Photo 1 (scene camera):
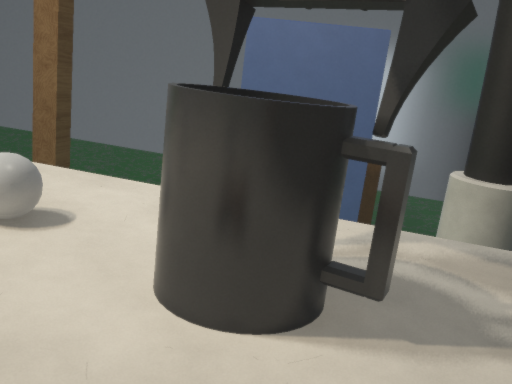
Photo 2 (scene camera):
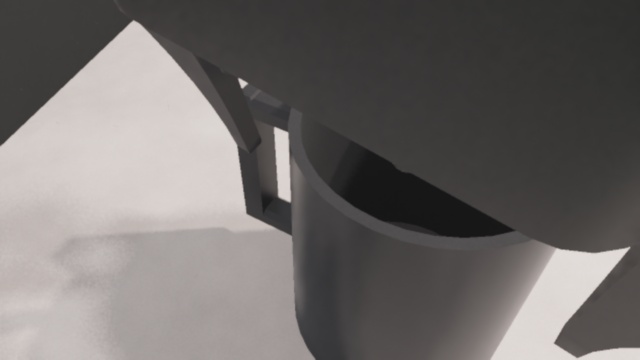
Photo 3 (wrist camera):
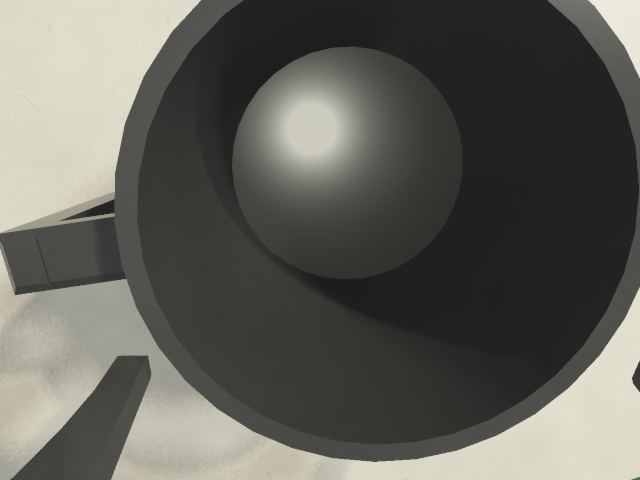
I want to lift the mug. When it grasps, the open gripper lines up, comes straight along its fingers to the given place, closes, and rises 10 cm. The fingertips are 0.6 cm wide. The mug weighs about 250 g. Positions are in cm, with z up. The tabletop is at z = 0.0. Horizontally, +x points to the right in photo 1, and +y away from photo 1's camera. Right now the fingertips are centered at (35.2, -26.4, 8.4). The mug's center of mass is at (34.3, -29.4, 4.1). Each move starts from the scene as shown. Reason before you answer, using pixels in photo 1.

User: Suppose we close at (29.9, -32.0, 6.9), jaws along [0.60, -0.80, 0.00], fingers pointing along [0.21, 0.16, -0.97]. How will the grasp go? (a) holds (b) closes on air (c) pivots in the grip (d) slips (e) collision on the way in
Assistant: Open fingertips: (118, 134) and (227, 184)
Their height above the table: 6.9 cm
Way in: clear.
Between the pads: nothing. They close 0.3 cm to the side of it.
Answer: b

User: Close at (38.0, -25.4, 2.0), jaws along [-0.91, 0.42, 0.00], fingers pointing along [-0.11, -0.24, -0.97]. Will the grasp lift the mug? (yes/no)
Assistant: Open fingertips: (245, 216) and (405, 256)
Their height above the table: 2.0 cm
Way in: clear.
Between the pads: nothing. They close 0.8 cm to the side of it.
Answer: no

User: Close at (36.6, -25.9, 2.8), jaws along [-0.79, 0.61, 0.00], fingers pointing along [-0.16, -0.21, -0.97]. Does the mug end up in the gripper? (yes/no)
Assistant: Open fingertips: (233, 201) and (378, 248)
Their height above the table: 2.8 cm
Way in: clear.
The fingers overlap it by 0.8 cm from their tips.
They only catch its edge, so the first finger pushes it aside.
Answer: no
